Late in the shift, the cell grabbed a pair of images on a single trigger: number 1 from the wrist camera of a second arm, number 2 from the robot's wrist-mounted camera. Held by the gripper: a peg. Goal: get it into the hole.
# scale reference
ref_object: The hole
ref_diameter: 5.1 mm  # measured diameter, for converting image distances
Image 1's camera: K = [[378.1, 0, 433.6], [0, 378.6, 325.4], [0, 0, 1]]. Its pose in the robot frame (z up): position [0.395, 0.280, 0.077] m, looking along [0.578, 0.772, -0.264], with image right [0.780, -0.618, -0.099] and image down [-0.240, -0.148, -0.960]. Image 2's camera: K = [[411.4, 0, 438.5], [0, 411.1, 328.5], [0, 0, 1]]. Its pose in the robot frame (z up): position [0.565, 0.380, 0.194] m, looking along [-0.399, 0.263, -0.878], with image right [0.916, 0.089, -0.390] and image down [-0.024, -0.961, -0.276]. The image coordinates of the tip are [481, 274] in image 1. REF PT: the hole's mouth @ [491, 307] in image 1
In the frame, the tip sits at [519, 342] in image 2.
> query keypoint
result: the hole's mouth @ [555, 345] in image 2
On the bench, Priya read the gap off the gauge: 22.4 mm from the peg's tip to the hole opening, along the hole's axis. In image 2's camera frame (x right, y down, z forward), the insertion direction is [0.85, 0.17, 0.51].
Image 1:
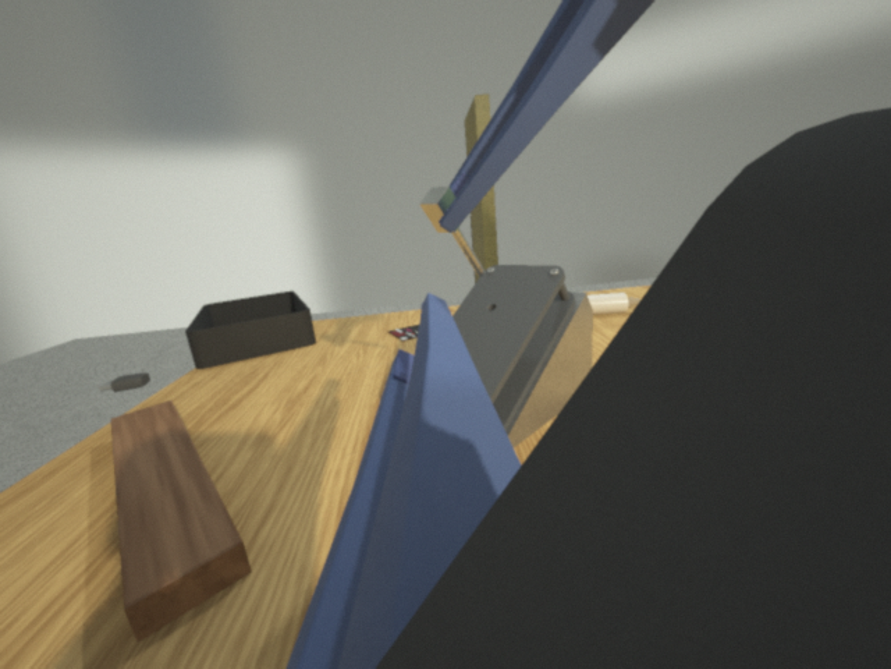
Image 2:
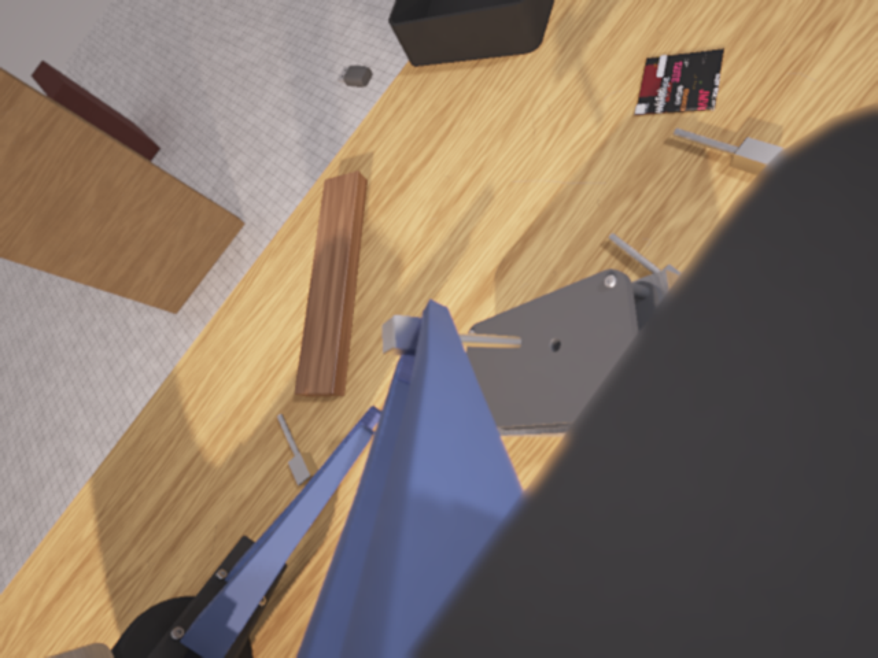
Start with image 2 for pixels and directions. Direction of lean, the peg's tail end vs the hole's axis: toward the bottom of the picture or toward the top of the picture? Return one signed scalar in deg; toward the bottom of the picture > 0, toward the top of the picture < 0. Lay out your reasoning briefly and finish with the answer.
Tip at [519, 342]
50 mm back along its center line: [390, 335]
If it were straight, that would be at [396, 317]
The difference has a component of 19.3 px toward the bottom of the picture
At about 3.26 px/mm, that's 19.3 / 3.26 = 5.9 mm
Its tail end leans asin(5.9 / 50) = 7° that way, so its tip points toward the top of the picture
Answer: 7

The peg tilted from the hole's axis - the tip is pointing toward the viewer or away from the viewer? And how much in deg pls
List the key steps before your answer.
Tip at [519, 342]
50 mm back along its center line: [390, 335]
If it were straight, that would be at [396, 317]
The difference has a component of 3.3 px away from the viewer
At about 1.34 px/mm, that's 3.3 / 1.34 = 2.5 mm
Its tail end leans asin(2.5 / 50) = 3° that way, so its tip points toward the viewer
Answer: 3 deg toward

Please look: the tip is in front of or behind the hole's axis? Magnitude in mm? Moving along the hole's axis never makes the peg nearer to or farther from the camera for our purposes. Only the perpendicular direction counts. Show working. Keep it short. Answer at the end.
Image 2: tip at [519, 342], hole at [555, 345]
Image 1: tip at [481, 274], hole at [491, 307]
Let g be the gap along the axis, d the offset away from image 2's camera, and s the offset downward in image 2
s ≈ 2.0 mm
In image 2 it looks 12.6 mm out along the axis: 0.69 g + 0.72 d - 0.01 s = 12.6
In image 1 it looks 17.2 mm out along the axis: 0.79 g - 0.18 d - 0.59 s = 17.2
Solving: g = 22.4 mm, d = -3.9 mm
Answer: 3.9 mm in front
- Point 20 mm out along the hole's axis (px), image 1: [475, 281]
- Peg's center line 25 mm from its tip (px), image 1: [460, 238]
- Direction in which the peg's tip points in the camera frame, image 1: [0.48, 0.56, 0.67]
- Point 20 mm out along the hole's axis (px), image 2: [517, 336]
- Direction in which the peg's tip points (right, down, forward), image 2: [0.89, 0.06, 0.46]
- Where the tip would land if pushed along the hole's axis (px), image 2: [561, 351]
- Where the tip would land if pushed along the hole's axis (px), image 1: [499, 303]

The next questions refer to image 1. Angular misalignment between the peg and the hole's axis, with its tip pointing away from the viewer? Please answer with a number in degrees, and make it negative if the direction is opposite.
7

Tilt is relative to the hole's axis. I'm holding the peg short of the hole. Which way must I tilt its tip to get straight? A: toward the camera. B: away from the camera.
A
